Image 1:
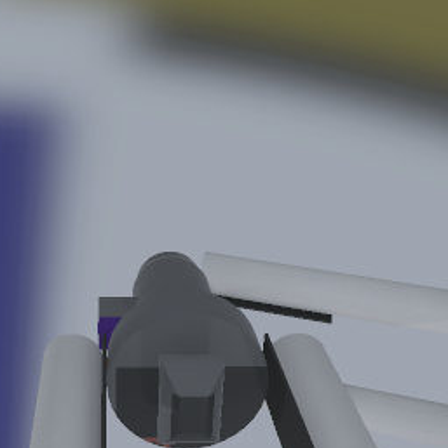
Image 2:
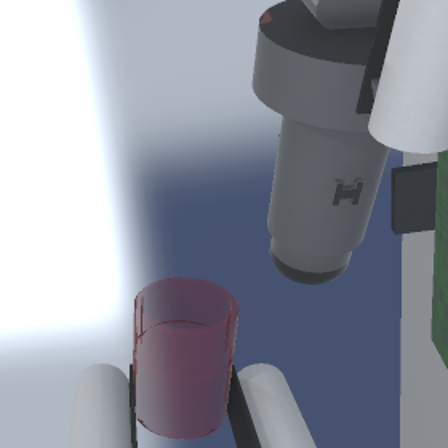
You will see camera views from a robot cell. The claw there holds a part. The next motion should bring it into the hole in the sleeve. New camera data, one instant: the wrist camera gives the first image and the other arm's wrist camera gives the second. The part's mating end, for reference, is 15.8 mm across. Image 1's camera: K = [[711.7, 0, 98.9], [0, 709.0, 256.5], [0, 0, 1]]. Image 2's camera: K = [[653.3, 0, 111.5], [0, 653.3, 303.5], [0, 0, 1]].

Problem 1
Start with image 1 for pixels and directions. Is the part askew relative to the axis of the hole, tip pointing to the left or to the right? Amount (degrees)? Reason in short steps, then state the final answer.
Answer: Tip at [167, 276]
50 mm back along its center line: [188, 391]
If it were straight, that would be at [142, 378]
The difference has a component of 48.0 px to the right
At about 5.35 px/mm, that's 48.0 / 5.35 = 9.0 mm
Its back end leans asin(9.0 / 50) = 10° that way, so its tip points to the left
=> 10° left

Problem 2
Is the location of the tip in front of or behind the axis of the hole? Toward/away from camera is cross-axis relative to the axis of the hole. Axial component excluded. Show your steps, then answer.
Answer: Image 1: tip at [167, 276], hole at [193, 360]
Image 2: tip at [307, 263], hole at [186, 302]
Let g be the gap along the axis, d the offset away from image 1's camera, and s the offset to the right in image 1
s ≈ -10.3 mm
In image 1 it looks -19.8 mm out along the axis: 0.49 g + 0.87 d + 0.05 s = -19.8
In image 2 it looks 10.0 mm out along the axis: 0.85 g - 0.03 d - 0.53 s = 10.0
Solving: g = 4.5 mm, d = -24.7 mm
=> In front

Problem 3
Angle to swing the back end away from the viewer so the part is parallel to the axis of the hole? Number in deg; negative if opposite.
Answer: -1
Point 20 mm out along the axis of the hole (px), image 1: [187, 400]
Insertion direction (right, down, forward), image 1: [0.19, -0.36, 0.91]
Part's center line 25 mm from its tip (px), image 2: [330, 155]
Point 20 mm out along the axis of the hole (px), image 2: [193, 210]
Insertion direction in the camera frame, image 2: [0.00, 0.84, 0.54]
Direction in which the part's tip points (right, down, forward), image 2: [0.03, 0.73, 0.68]
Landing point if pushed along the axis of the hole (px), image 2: [303, 281]
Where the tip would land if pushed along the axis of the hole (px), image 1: [169, 270]

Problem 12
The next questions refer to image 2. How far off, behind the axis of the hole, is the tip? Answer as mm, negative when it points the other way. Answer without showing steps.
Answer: 14.2
